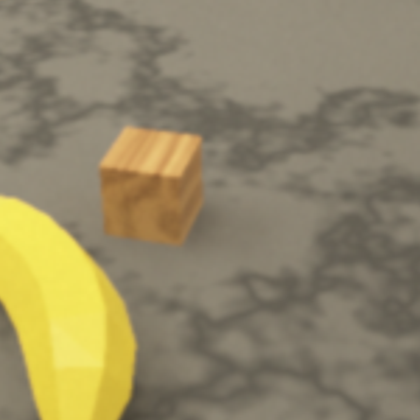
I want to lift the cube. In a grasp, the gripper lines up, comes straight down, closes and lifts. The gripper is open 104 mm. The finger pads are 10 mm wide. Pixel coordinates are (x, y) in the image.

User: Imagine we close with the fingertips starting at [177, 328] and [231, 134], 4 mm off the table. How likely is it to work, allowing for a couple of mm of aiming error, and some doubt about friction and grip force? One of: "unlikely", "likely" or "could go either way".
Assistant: could go either way
